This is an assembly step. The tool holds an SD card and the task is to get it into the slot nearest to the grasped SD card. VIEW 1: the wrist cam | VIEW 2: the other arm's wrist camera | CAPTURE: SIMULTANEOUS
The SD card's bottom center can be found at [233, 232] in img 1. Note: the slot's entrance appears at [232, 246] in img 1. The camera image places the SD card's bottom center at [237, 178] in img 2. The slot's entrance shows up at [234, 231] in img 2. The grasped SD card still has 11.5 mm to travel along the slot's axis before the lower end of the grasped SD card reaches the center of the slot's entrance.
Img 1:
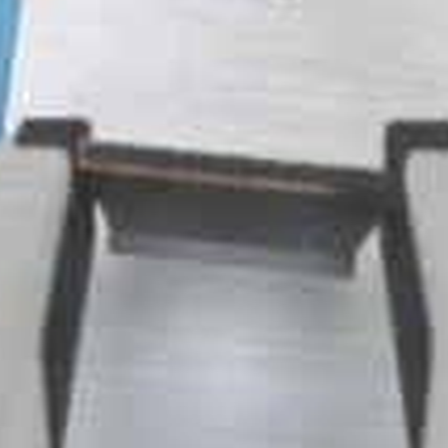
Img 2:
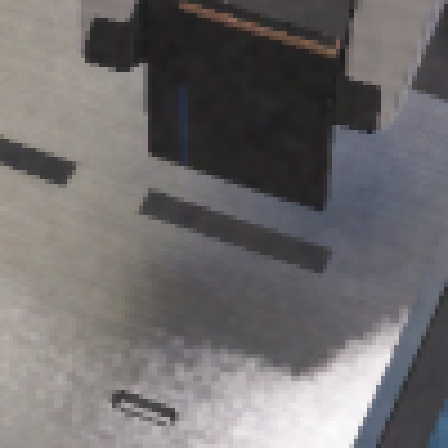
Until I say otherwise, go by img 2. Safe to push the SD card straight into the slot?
Yes. It's lined up and straight, so guide it straight in.
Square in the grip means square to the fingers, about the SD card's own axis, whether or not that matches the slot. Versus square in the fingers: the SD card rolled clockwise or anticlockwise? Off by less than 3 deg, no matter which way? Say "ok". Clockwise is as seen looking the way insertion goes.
Clockwise
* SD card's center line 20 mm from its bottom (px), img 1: [236, 195]
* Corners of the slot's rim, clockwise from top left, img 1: [110, 213], [357, 239], [353, 279], [106, 253]
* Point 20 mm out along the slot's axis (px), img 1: [235, 215]
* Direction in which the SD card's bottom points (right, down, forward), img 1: [-0.02, 0.18, 0.98]
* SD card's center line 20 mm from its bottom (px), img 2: [239, 79]
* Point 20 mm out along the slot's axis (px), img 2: [237, 139]
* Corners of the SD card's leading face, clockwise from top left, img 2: [154, 143], [328, 201], [322, 213], [147, 155]
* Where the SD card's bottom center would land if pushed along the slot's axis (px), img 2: [235, 230]
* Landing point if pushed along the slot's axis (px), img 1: [231, 248]
